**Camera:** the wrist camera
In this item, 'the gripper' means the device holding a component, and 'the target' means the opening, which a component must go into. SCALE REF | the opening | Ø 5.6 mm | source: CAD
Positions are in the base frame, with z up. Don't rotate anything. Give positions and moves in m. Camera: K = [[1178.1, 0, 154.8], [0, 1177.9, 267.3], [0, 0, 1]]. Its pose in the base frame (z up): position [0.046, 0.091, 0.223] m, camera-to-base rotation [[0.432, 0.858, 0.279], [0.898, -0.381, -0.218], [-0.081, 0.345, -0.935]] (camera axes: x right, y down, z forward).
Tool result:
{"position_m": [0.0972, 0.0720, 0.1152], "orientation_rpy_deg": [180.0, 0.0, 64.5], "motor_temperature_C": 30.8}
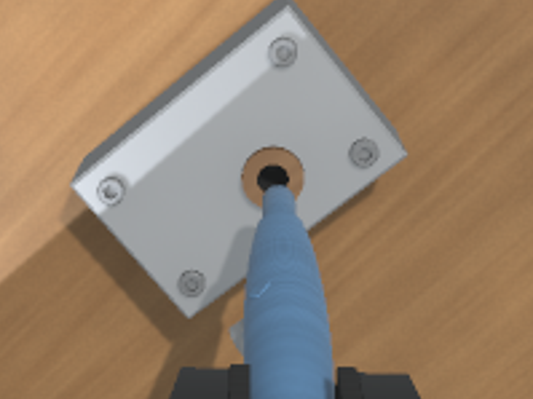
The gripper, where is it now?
[0.0972, 0.0720, 0.1152]
